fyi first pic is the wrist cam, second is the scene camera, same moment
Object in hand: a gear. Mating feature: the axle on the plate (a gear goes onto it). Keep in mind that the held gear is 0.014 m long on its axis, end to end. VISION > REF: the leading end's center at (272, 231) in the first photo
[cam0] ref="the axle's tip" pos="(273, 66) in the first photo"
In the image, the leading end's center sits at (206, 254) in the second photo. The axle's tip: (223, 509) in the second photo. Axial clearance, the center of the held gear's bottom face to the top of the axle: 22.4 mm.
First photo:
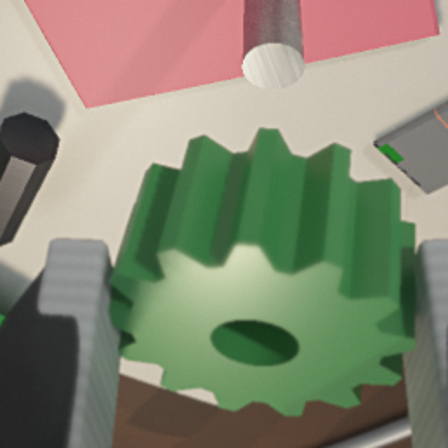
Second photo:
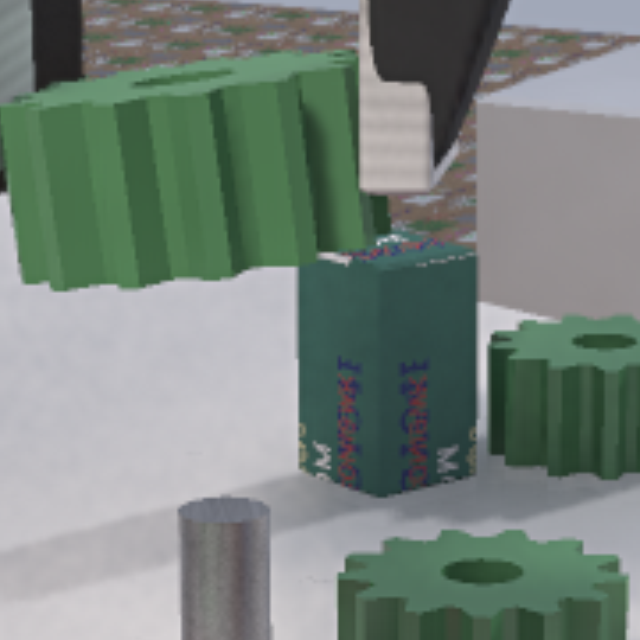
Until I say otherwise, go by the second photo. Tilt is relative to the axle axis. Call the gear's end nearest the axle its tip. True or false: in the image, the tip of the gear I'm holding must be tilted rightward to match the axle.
False
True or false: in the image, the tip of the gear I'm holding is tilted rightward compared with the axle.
True
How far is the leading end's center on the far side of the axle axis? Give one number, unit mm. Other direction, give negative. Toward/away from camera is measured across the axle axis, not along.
-3.2
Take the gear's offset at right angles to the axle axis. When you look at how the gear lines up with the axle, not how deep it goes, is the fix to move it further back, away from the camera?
Yes
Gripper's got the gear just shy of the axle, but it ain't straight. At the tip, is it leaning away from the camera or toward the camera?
Toward
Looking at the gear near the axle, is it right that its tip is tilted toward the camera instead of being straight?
Yes
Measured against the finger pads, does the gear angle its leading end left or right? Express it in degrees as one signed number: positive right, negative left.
7
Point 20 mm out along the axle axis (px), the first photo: (276, 194)
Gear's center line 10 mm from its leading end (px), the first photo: (260, 308)
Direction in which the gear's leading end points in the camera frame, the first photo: [0.14, -0.58, 0.80]
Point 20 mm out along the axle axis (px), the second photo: (219, 274)
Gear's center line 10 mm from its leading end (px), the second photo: (189, 130)
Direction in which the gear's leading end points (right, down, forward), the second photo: [0.13, 0.96, 0.25]
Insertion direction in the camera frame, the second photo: [0.01, 0.94, 0.33]
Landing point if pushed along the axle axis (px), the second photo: (212, 521)
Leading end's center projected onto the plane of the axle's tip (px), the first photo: (270, 86)
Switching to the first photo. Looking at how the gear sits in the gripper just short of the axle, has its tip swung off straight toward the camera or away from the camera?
Its tip has swung 4° away from the camera.
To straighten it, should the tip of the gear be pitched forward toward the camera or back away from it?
The tip should be pitched forward toward the camera.
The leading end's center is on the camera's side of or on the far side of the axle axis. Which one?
Far side
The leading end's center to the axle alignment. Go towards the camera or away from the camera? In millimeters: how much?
Towards, 3.3 mm
